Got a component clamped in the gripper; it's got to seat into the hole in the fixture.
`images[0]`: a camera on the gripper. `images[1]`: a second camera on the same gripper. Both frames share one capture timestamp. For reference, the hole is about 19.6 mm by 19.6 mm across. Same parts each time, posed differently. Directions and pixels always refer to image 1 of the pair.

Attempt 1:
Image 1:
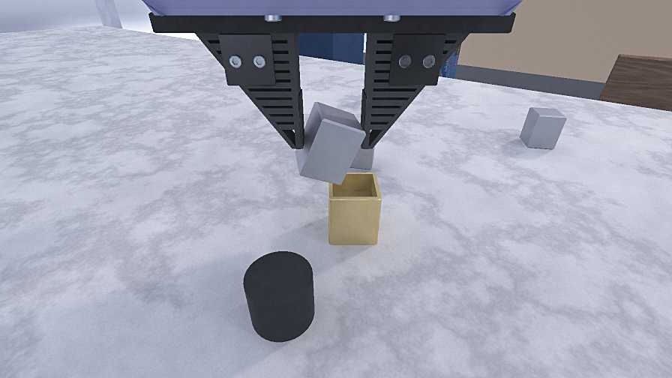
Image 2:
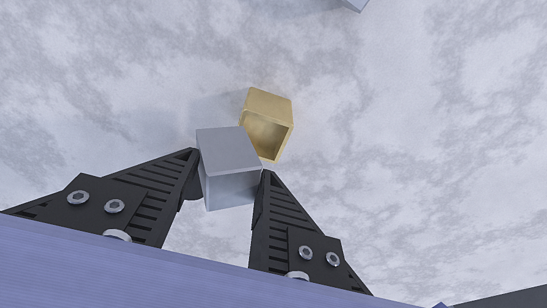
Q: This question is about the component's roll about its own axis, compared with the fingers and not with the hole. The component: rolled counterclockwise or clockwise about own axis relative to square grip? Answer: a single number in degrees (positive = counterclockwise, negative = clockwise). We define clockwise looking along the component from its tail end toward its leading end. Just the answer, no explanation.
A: +12
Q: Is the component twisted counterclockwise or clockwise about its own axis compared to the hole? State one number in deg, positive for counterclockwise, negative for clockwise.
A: +12
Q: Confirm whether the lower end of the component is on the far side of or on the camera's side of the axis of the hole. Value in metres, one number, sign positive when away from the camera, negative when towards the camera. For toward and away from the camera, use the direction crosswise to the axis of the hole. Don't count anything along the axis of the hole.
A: -0.0032
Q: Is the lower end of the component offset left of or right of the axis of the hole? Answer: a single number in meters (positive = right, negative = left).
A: -0.0168
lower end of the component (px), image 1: (316, 169)

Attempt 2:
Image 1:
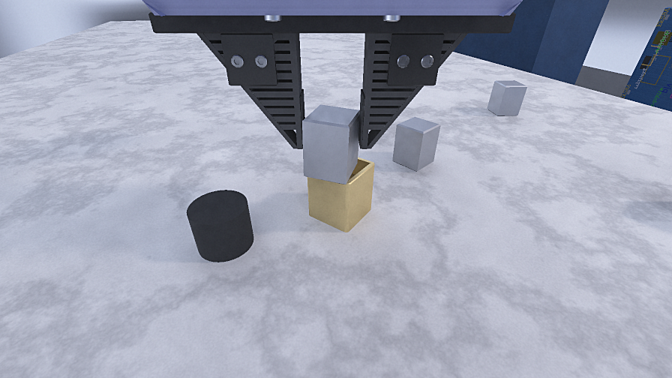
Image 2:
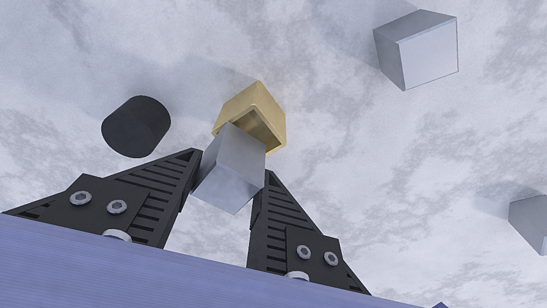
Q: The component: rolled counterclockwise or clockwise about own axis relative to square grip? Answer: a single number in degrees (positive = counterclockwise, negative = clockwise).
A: -18
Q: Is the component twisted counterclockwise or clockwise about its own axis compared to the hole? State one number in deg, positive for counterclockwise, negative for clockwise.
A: +17
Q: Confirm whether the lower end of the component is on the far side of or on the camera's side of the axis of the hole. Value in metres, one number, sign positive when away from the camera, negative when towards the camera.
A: -0.0058
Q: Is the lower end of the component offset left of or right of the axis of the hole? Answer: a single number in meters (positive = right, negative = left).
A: -0.0044
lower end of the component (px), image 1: (331, 170)
